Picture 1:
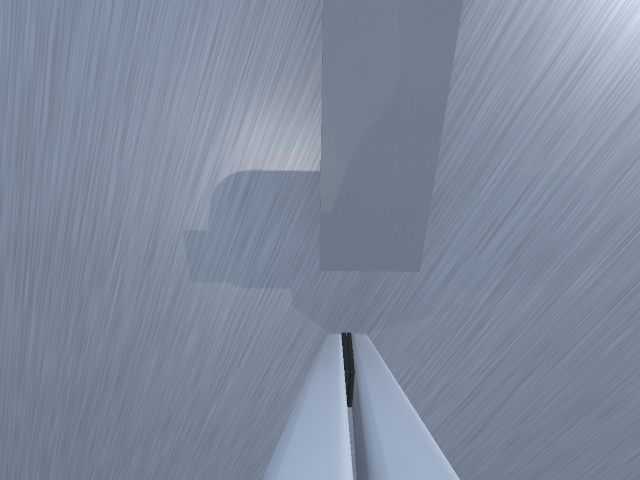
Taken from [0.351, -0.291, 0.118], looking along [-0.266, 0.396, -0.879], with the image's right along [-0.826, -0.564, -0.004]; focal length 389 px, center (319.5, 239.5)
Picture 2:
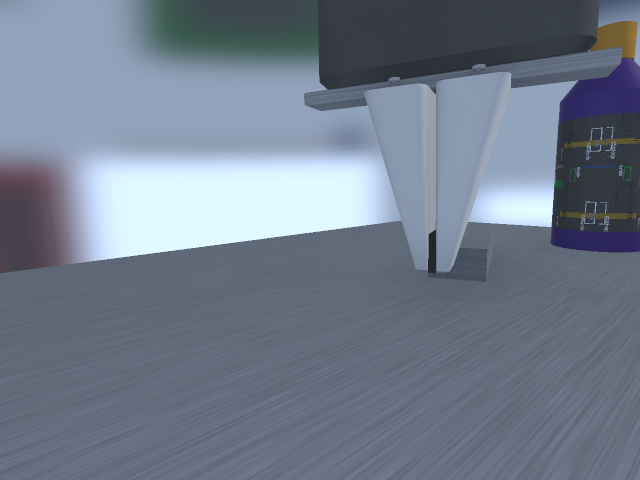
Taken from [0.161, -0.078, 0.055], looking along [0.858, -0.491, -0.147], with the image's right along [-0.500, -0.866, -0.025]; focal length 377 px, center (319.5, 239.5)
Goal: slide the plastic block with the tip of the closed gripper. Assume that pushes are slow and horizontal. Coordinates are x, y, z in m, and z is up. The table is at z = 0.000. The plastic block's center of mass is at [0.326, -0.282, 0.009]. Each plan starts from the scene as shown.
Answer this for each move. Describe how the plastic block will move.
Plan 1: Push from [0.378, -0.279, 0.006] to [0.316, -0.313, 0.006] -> It slides, and turns clockwise by about 55° (seen from above).
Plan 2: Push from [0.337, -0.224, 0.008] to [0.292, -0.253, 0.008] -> It slides, and turns counterclockwise by about 35° (seen from above).
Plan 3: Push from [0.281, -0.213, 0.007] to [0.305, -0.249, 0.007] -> It slides along with almost no turn.
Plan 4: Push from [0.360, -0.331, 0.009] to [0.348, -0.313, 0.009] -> It slides along with almost no turn.
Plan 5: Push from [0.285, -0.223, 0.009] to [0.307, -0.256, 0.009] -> It slides along with almost no turn.
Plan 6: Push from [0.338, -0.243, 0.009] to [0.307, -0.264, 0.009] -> It slides, and turns counterclockwise by about 35° (seen from above).
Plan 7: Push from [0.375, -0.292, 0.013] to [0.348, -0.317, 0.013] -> It slides, and turns clockwise by about 25° (seen from above).
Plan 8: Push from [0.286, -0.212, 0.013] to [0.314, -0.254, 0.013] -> It slides along with almost no turn.
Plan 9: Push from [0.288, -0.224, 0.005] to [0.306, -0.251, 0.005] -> It slides along with almost no turn.
